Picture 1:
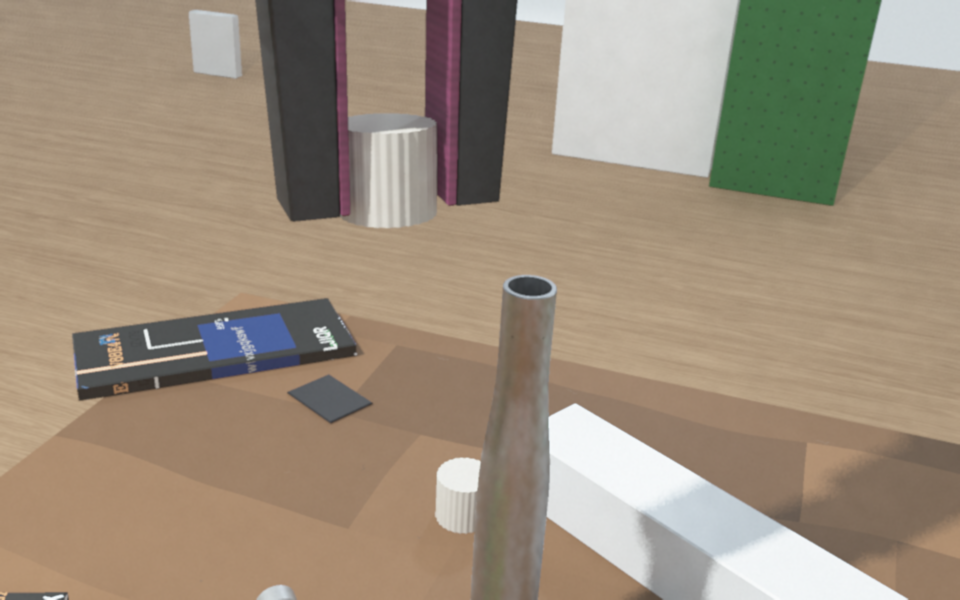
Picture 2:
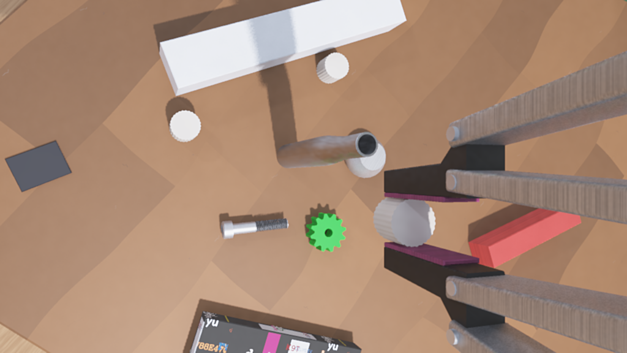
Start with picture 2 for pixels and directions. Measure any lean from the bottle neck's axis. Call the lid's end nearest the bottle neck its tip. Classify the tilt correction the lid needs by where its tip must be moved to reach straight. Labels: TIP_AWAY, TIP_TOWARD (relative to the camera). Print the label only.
TIP_TOWARD

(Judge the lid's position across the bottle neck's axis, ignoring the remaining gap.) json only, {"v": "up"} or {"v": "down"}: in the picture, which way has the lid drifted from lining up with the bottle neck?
{"v": "down"}

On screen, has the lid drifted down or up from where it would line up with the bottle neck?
Down

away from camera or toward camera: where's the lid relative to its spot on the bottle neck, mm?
away from camera, 2.3 mm

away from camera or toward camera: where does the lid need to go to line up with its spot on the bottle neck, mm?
toward camera, 2.3 mm

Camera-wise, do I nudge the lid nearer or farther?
nearer
